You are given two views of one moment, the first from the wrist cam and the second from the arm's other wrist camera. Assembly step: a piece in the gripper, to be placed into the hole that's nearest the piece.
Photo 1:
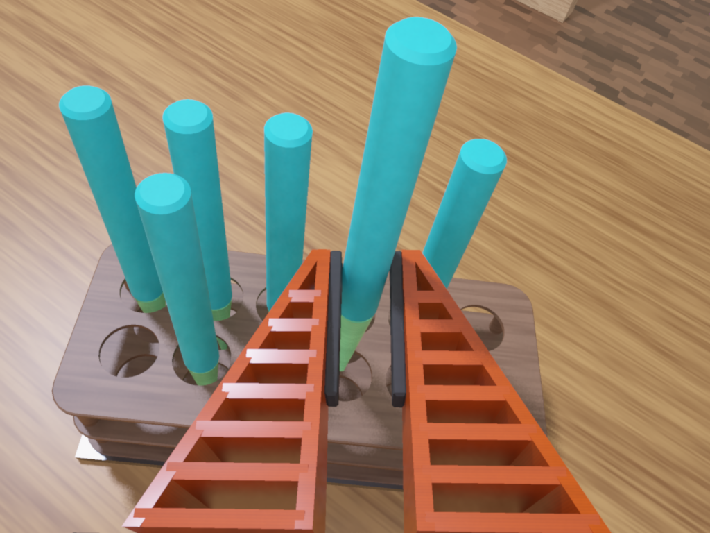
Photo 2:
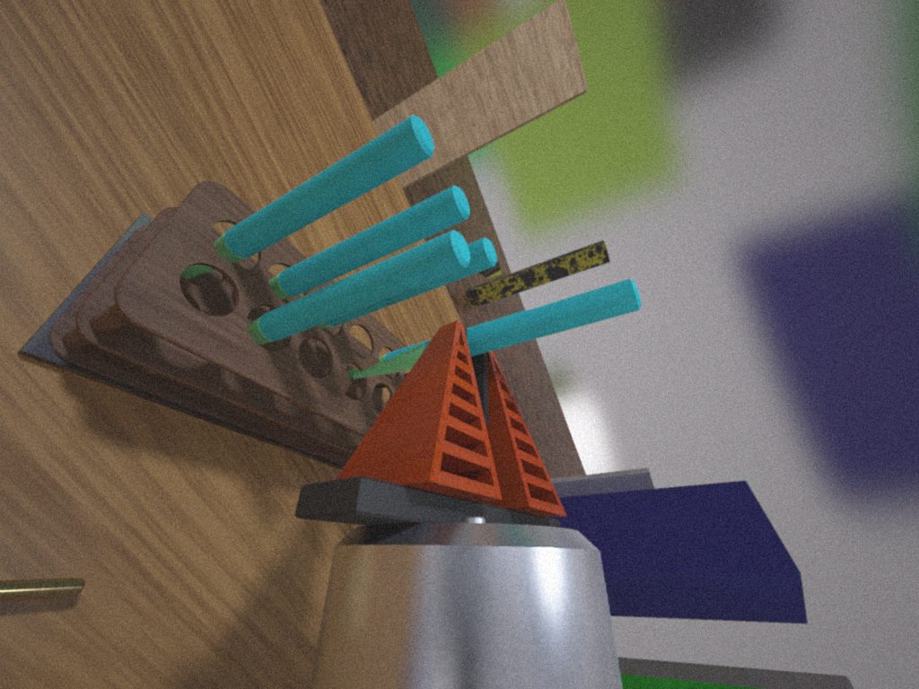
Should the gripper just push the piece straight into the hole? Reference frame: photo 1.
Yes. It's lined up and straight, so push it straight in.
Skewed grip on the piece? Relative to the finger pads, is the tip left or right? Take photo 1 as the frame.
left
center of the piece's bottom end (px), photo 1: (341, 368)
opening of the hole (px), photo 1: (344, 374)
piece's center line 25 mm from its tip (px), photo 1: (351, 326)
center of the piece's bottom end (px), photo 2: (354, 376)
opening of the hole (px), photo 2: (353, 380)
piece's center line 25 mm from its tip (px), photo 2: (405, 361)
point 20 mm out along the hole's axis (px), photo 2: (393, 369)
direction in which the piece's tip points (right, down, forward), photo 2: [-0.88, 0.26, 0.39]
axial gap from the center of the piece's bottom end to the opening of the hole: 1.0 mm
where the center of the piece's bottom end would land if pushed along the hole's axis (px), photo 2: (352, 377)
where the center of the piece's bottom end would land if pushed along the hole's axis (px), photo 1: (340, 369)
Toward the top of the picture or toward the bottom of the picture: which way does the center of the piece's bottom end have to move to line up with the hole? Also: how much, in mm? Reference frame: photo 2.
1.5 mm down
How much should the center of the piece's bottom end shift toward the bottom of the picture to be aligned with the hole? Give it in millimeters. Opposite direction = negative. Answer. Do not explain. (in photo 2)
1.5
